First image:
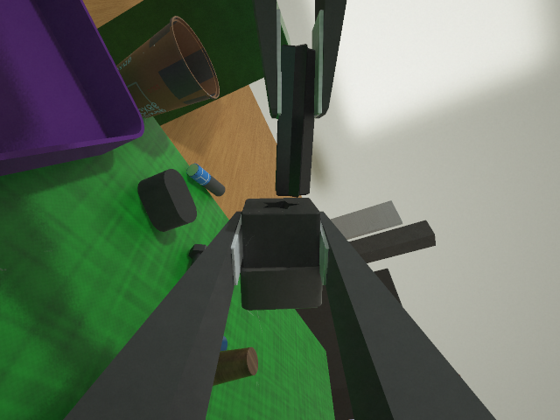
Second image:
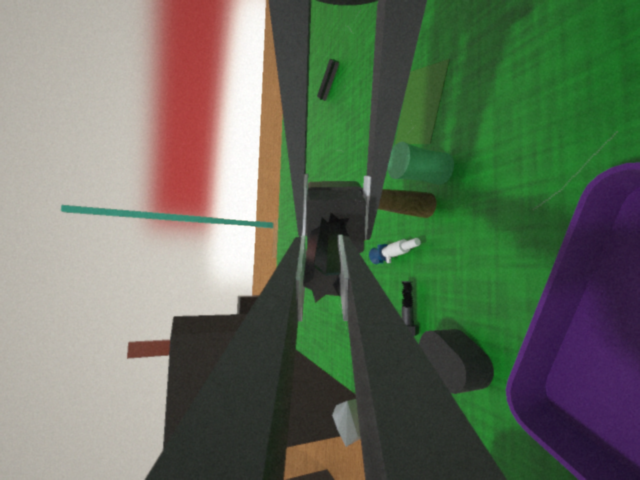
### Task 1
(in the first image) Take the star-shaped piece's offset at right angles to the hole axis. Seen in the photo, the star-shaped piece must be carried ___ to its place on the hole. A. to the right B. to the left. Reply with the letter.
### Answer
B

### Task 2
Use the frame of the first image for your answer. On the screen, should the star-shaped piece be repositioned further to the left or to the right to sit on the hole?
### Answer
It should be repositioned further to the left.

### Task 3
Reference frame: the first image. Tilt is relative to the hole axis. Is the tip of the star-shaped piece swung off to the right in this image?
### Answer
No.

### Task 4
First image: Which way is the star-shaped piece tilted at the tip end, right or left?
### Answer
Left
